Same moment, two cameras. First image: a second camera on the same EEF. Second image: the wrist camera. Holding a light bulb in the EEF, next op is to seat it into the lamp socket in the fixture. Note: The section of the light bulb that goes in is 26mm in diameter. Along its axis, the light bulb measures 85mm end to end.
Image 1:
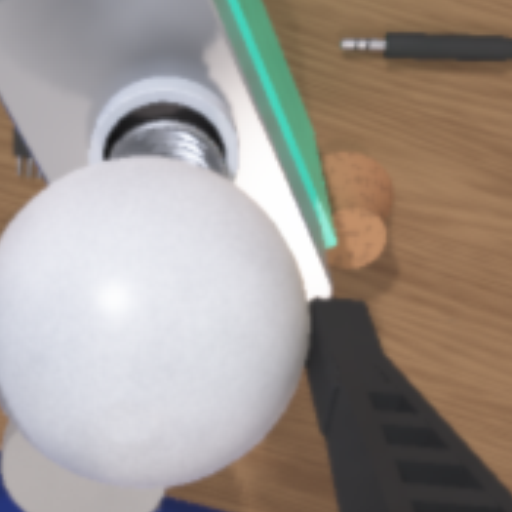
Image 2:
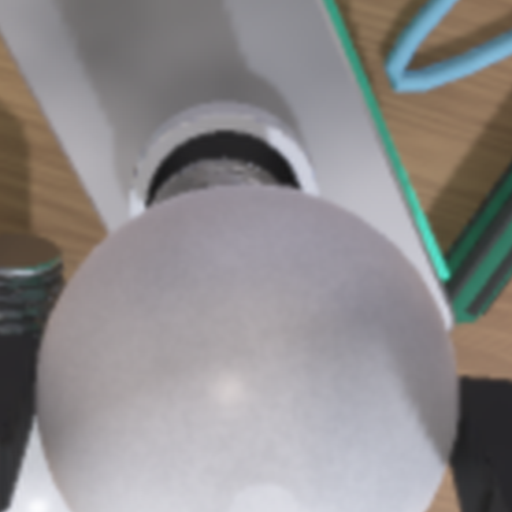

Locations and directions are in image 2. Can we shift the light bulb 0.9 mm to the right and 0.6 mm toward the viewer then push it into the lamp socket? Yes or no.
Yes. It's already straight, so go ahead.
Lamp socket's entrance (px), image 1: (164,161)
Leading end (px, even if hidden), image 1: (166,175)
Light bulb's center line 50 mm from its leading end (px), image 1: (146,297)
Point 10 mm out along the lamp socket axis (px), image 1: (162,181)
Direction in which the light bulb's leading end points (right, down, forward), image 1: [0.12, -0.54, 0.83]
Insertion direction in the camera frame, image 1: [0.08, -0.55, 0.83]
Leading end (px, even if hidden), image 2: (220,229)
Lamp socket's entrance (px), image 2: (224,207)
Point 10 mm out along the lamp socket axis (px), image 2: (226,228)
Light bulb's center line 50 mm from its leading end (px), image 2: (241,367)
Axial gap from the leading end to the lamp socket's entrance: 8.6 mm
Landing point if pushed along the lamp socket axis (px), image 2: (219,211)
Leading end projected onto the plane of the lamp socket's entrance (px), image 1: (168,158)
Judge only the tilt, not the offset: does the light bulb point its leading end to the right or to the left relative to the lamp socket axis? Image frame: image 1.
Right
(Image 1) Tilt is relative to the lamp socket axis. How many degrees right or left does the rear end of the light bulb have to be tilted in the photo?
2° right.
